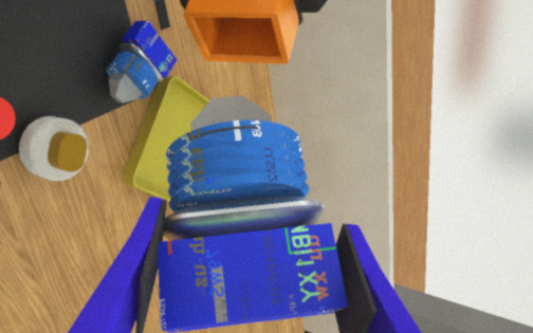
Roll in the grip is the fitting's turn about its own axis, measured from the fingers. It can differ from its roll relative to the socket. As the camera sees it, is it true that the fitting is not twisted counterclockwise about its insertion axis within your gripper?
No
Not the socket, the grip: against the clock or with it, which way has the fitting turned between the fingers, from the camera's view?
against
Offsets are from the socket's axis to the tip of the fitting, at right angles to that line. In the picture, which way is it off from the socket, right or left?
right
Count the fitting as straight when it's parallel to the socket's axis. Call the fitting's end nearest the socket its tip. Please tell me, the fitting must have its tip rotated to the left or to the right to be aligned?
To the right.
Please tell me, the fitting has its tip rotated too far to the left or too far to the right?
Too far to the left.
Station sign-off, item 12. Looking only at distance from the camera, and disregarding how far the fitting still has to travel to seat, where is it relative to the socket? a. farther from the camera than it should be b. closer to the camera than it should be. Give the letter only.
b
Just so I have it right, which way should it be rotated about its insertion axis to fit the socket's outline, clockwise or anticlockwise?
Anticlockwise
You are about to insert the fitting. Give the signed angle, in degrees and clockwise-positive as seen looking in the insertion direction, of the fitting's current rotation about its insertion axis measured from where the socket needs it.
+15°
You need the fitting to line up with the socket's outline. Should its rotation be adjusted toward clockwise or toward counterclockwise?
It should be adjusted toward counterclockwise.
